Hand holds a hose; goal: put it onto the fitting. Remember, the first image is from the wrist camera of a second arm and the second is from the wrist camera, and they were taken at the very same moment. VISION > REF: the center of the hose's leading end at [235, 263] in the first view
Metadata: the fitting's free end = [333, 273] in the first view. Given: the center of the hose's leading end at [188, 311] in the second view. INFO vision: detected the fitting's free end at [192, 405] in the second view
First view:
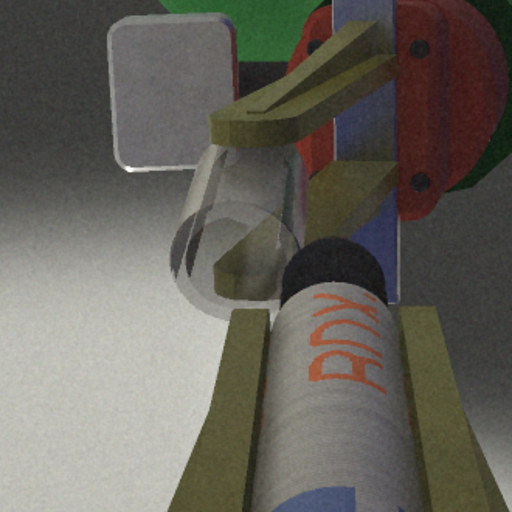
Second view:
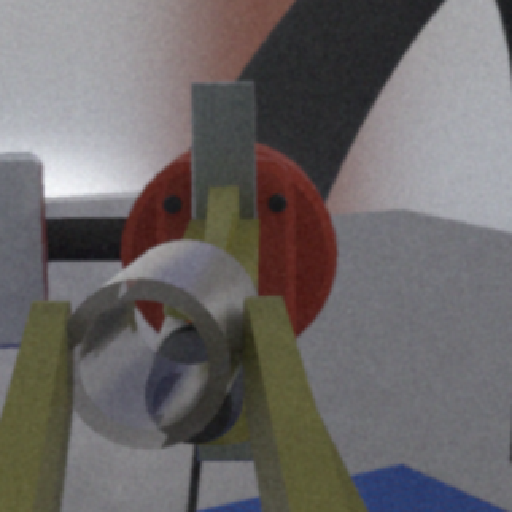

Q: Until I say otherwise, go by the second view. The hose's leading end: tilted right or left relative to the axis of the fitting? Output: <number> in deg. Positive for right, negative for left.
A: 6
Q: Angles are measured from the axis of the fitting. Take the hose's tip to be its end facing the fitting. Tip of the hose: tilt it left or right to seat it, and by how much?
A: Left by 6°
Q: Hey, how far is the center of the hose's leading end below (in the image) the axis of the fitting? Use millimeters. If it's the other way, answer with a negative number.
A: -14.8
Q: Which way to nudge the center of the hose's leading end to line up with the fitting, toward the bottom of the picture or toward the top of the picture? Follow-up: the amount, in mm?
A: 14.8 mm down
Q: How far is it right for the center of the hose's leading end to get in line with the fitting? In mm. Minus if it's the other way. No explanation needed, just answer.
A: 0.3
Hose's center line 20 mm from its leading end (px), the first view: [246, 211]
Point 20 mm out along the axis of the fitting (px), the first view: [332, 232]
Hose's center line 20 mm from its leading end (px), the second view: [162, 341]
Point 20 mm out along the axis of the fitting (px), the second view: [184, 442]
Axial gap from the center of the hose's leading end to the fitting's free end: 5.3 mm
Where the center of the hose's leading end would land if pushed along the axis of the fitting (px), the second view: [190, 304]
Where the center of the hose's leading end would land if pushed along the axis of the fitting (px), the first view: [233, 275]
